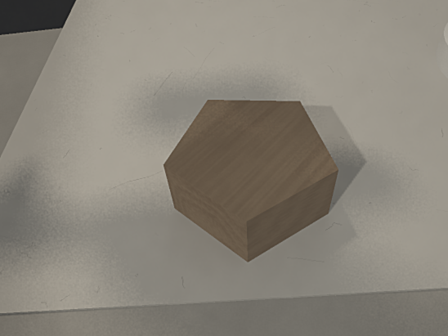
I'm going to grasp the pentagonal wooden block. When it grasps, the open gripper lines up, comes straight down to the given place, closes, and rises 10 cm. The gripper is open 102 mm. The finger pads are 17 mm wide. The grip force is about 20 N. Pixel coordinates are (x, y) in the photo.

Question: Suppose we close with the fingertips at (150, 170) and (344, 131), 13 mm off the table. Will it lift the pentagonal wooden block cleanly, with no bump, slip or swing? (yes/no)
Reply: yes
